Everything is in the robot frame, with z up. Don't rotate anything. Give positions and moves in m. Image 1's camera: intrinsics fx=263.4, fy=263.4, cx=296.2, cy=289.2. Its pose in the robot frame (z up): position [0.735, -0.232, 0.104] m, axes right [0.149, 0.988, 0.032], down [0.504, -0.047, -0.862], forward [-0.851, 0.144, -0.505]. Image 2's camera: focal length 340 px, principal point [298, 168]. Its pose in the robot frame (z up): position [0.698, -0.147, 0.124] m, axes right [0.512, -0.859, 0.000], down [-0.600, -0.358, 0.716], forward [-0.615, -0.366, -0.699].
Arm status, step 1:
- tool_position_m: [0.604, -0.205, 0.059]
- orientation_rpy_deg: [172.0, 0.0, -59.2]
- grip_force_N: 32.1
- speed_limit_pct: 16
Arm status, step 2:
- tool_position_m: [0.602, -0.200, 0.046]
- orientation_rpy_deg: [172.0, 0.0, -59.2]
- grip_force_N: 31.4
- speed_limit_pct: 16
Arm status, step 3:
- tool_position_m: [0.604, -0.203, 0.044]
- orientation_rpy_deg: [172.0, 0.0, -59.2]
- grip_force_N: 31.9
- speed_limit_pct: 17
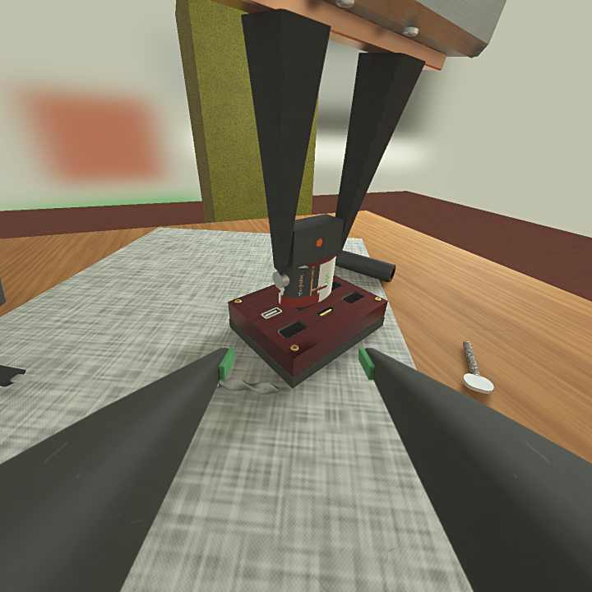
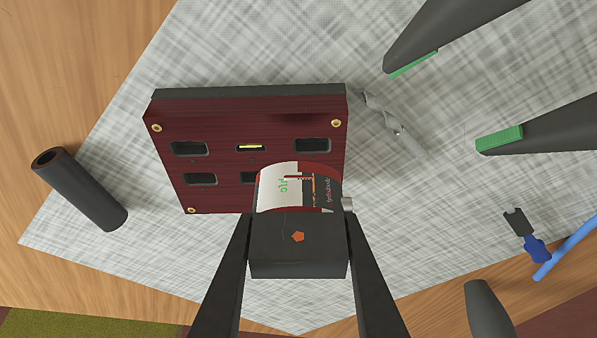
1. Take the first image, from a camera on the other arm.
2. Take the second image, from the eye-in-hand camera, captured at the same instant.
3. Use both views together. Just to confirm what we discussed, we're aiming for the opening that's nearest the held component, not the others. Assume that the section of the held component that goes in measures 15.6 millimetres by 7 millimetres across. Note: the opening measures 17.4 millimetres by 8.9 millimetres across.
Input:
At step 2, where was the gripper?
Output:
[0.602, -0.200, 0.046]
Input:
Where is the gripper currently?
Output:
[0.604, -0.203, 0.044]
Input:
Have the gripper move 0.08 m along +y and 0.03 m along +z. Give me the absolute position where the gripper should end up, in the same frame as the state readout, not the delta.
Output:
[0.604, -0.123, 0.074]
